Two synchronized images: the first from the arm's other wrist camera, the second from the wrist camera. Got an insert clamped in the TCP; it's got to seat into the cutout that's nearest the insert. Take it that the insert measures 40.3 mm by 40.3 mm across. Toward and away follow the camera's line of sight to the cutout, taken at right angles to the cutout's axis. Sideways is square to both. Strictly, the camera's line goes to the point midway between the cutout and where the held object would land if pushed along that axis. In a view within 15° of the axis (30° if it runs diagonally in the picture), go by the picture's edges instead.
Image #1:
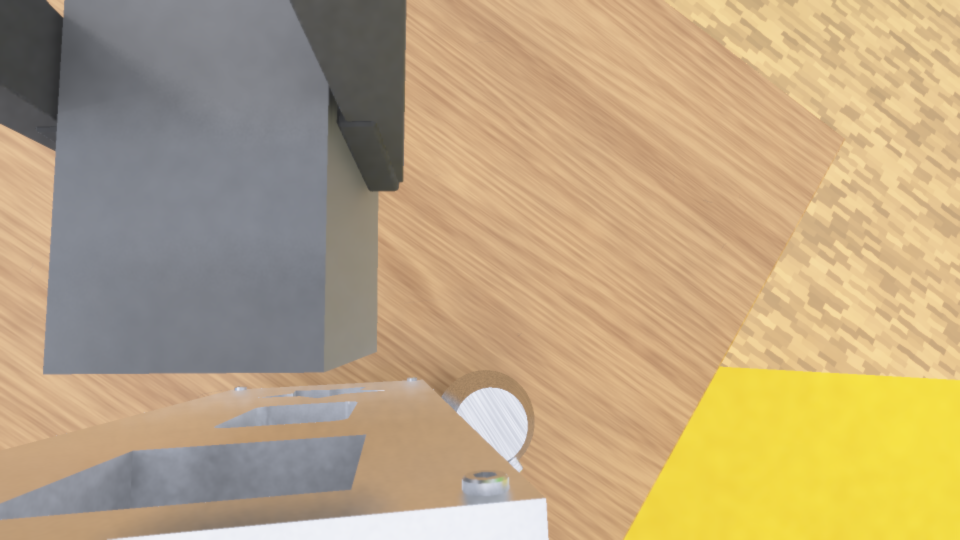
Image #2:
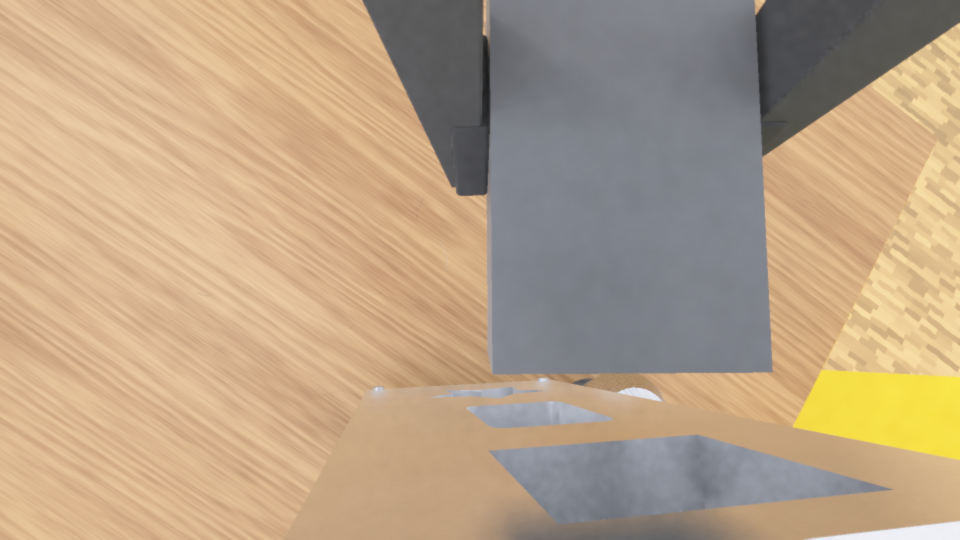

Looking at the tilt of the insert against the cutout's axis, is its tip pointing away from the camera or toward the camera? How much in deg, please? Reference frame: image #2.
3° away
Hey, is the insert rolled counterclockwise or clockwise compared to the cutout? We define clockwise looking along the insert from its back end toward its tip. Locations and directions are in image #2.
Clockwise
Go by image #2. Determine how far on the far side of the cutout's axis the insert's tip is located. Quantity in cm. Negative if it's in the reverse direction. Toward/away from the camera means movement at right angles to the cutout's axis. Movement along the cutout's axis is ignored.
1.35
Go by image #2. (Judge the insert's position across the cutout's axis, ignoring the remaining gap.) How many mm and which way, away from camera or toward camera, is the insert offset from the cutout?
13.5 mm away from the camera.
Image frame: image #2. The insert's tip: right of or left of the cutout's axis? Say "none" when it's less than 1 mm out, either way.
Left
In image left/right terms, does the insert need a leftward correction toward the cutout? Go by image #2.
No
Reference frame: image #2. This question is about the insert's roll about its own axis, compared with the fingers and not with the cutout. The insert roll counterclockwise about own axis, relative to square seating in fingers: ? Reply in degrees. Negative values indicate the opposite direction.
0
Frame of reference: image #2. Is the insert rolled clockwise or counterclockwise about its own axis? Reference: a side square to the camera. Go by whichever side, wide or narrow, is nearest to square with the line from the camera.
Counterclockwise
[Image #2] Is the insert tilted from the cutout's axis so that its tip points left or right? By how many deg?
3° left
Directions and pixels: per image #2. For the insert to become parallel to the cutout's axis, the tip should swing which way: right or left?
Right
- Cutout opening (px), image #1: [219, 466]
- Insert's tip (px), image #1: [244, 360]
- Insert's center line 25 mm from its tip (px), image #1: [248, 224]
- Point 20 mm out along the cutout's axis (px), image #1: [222, 332]
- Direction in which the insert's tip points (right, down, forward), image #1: [0.01, 1.00, -0.08]
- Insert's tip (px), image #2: [600, 360]
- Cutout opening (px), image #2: [648, 466]
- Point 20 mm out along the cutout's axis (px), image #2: [637, 332]
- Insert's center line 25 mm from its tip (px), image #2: [597, 224]
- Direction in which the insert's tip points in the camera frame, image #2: [0.01, 1.00, -0.08]
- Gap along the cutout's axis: 1.53 cm
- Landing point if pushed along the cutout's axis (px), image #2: [607, 448]
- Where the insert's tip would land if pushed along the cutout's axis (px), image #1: [243, 448]
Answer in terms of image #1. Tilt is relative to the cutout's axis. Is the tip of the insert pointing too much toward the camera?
No
